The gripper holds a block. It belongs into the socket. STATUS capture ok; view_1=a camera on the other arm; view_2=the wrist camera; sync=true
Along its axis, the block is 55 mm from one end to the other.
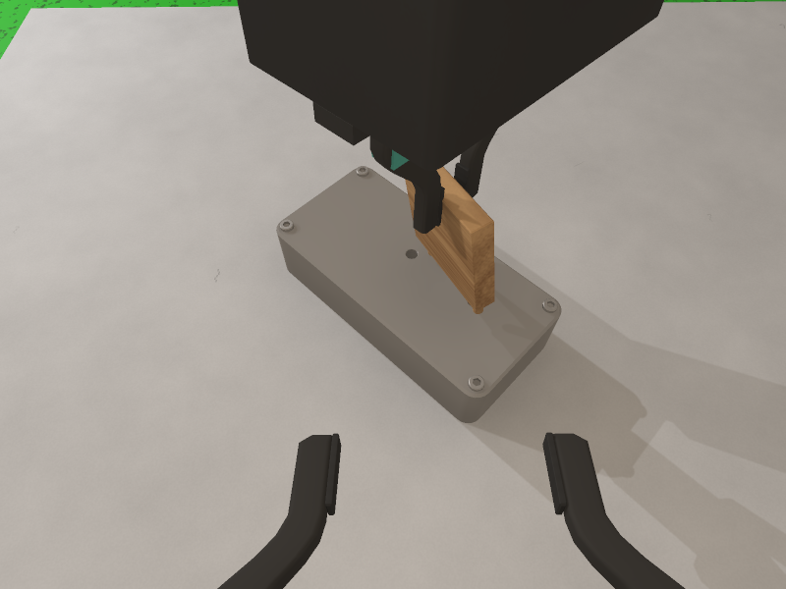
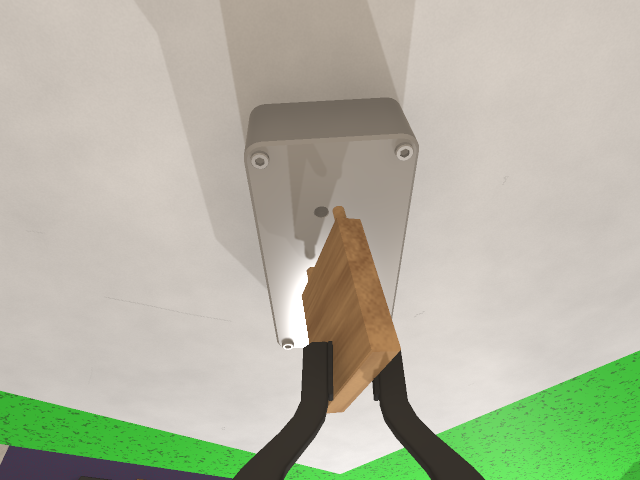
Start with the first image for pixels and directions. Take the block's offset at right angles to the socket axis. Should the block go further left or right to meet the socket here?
left
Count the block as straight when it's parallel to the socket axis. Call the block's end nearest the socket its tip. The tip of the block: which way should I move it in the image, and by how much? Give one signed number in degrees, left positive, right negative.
9°
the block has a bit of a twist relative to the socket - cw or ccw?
cw
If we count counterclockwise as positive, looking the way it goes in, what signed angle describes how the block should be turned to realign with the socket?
17°
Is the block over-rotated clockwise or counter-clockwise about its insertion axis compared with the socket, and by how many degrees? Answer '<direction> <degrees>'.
clockwise 17
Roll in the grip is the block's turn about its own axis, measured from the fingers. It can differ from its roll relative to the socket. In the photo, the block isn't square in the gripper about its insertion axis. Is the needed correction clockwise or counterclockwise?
Counterclockwise
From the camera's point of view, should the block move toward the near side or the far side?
Toward the far side.
